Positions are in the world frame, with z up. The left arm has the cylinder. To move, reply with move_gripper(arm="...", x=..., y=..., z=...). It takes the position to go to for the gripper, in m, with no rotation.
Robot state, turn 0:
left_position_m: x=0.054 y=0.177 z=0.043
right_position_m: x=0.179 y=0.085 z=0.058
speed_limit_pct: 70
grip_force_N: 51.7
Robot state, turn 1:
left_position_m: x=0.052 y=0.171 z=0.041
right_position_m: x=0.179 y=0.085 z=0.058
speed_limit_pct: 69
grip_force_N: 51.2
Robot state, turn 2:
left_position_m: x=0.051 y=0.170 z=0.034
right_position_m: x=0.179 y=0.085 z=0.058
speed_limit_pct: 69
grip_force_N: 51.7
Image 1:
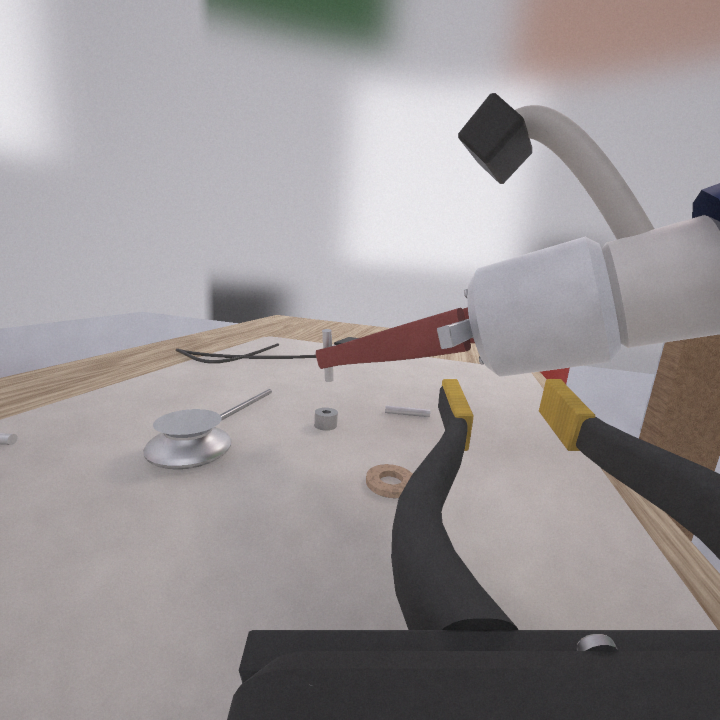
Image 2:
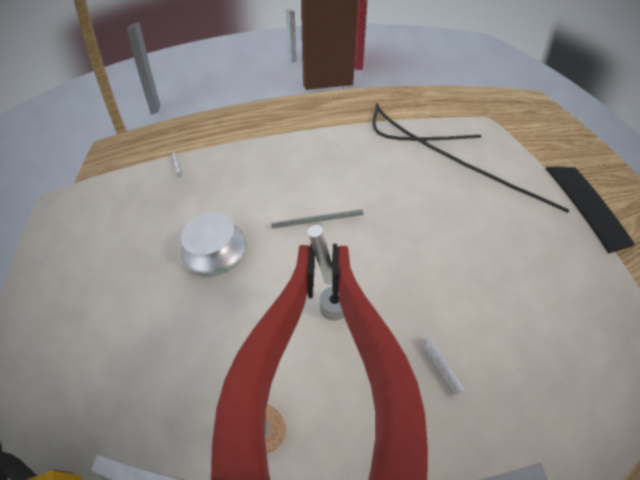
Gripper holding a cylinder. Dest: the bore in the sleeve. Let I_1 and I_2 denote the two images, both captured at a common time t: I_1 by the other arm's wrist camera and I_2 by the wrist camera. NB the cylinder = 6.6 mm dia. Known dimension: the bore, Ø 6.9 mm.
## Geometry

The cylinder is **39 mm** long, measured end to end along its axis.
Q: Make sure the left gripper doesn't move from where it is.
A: move_gripper(arm="left", x=0.051, y=0.170, z=0.034)
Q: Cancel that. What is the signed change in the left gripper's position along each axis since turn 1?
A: x=-0.001 y=-0.001 z=-0.007
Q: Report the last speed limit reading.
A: 69%
